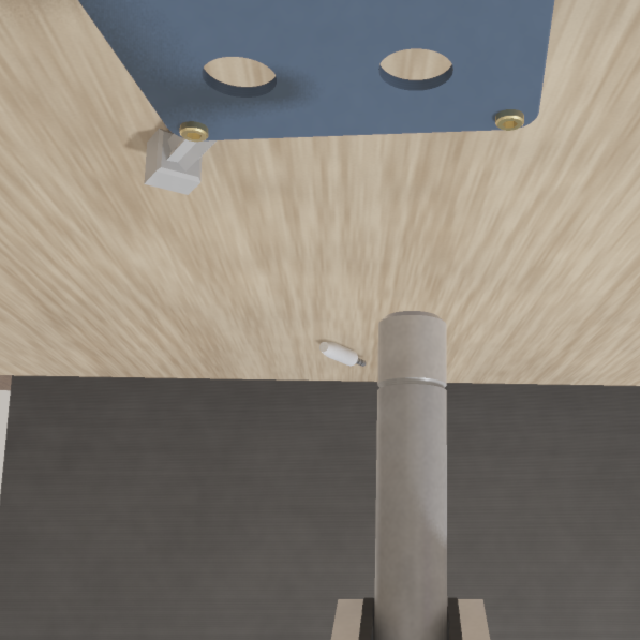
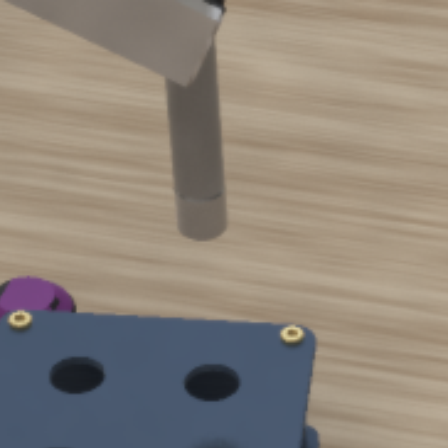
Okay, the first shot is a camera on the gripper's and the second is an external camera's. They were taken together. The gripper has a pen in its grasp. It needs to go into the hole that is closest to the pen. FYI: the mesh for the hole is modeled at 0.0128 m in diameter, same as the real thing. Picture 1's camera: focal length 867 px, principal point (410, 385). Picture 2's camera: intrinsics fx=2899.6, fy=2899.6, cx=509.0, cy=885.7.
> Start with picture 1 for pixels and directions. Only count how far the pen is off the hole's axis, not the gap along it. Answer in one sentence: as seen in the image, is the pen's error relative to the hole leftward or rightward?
Its error is leftward.
